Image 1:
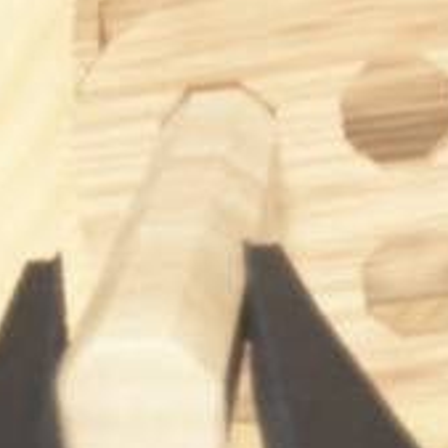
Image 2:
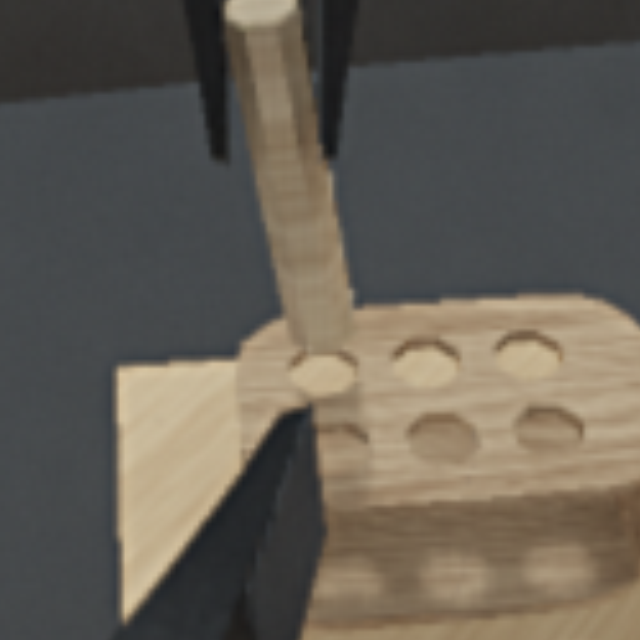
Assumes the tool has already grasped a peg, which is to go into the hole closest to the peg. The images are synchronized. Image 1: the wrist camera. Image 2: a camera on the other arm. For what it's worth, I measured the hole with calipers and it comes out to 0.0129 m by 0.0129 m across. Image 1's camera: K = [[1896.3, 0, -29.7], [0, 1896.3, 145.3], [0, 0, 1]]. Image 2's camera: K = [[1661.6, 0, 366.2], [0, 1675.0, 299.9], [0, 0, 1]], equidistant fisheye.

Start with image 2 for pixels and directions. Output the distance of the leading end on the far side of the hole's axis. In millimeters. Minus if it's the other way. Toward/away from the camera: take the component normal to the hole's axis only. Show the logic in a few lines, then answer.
Image 2: leading end at [323, 331], hole at [323, 369]
Image 1: leading end at [222, 145], hole at [219, 138]
Let g be the gap along the axis, d the offset away from image 2's camera, and s the offset to the right in image 2
s ≈ -0.1 mm
In image 2 it looks 7.0 mm out along the axis: 0.7 g + 0.71 d = 7.0
In image 1 it looks 0.8 mm out along the axis: 0.25 g - 0.95 d + 0.17 s = 0.8
Solving: g = 8.6 mm, d = 1.4 mm
So: +1.4
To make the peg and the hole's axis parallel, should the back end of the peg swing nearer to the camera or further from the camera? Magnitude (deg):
1 deg further
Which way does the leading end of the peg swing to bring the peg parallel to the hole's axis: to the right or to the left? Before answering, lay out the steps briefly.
Leading end at [323, 331]
50 mm back along its center line: [281, 119]
If it were straight, that would be at [323, 115]
The difference has a component of 41.5 px to the left
At about 5.97 px/mm, that's 41.5 / 5.97 = 7.0 mm
Its back end leans asin(7.0 / 50) = 8° that way, so its leading end points to the right
So: left
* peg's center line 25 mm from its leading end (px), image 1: [201, 216]
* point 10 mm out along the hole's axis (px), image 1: [225, 161]
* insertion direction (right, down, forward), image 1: [0.07, -0.25, 0.97]
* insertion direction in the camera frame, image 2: [-0.02, 0.73, 0.68]
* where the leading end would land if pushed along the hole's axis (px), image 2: [323, 364]
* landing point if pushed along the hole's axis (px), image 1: [218, 126]
